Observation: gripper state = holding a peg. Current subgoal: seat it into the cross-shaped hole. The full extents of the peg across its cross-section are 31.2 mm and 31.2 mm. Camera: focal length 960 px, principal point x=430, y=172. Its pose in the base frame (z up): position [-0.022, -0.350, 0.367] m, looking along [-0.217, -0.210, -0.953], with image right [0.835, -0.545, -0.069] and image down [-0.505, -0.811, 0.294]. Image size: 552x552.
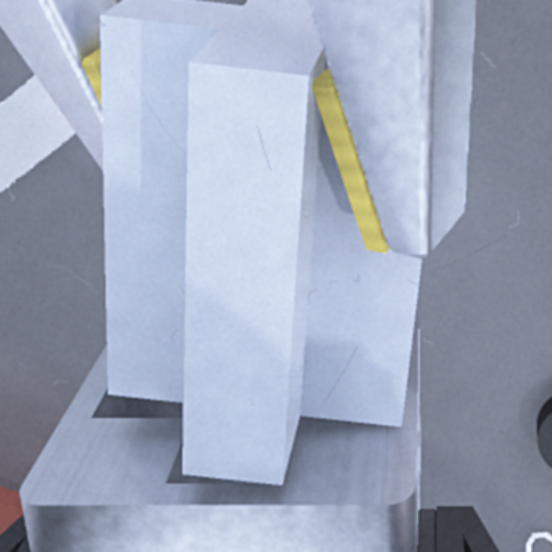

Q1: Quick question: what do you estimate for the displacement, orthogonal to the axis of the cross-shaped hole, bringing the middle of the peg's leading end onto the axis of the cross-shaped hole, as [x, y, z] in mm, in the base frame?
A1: [-1.8, 1.3, -1.7]
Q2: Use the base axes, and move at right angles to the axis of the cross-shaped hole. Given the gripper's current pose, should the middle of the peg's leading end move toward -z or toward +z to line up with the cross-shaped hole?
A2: -z
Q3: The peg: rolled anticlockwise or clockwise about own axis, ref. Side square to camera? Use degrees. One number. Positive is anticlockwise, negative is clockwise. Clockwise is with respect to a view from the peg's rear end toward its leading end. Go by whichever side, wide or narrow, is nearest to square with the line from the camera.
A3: -9
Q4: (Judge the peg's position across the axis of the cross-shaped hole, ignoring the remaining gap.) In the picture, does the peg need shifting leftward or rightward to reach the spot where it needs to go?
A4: It needs shifting leftward.
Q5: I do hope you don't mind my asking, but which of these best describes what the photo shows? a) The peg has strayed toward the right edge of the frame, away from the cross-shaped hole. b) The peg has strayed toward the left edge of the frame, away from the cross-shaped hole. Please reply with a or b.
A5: a
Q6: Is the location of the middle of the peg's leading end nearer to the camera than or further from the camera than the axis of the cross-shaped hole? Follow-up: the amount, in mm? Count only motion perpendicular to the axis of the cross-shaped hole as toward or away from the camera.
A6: Nearer, 2.3 mm
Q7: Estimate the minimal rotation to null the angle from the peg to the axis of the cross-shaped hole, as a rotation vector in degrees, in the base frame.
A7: [-1, 0, 6]
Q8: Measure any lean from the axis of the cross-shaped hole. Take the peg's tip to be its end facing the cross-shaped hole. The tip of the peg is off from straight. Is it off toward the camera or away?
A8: away
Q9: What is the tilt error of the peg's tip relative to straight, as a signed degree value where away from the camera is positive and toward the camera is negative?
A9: +3°
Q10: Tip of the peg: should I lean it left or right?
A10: Right.
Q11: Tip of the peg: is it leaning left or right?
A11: Left.
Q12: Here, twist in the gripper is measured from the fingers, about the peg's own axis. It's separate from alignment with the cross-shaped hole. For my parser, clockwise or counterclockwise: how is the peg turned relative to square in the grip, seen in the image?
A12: counterclockwise
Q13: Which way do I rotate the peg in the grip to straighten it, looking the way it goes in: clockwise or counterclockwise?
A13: clockwise
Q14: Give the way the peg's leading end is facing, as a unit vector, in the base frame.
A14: [-0.64, -0.76, -0.09]
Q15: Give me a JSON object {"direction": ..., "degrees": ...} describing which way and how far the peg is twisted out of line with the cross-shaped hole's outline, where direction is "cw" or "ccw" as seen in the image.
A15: {"direction": "cw", "degrees": 2}
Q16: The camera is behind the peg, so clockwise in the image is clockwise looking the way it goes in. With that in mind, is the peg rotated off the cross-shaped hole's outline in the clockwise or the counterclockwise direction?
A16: It's rotated off in the clockwise direction.
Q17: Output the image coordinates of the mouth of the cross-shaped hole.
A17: x=248, y=390
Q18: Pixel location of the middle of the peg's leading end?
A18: x=263, y=384
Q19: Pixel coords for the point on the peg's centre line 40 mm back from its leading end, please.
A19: x=282, y=31
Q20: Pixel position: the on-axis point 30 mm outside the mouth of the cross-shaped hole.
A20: x=228, y=138
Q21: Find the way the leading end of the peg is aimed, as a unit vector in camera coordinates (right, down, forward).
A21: [-0.11, 0.92, 0.38]
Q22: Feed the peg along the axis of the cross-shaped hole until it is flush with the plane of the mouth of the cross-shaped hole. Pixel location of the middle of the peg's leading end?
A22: x=264, y=399
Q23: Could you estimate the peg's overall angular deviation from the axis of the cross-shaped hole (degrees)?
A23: 7°
